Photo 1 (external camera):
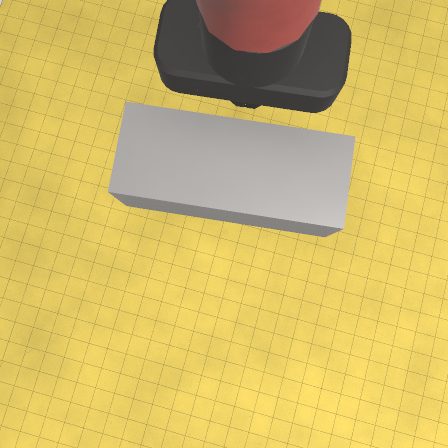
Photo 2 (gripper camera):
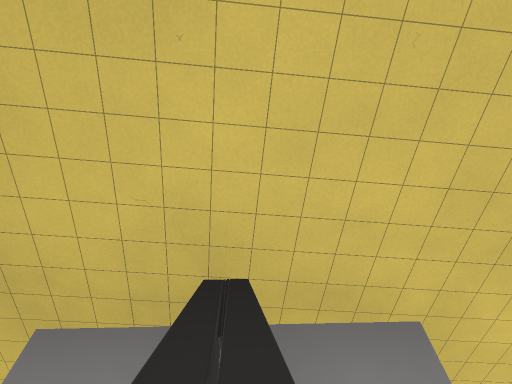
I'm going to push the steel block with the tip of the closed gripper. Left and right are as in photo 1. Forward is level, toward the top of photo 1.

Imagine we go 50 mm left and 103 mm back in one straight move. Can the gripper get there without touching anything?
No.
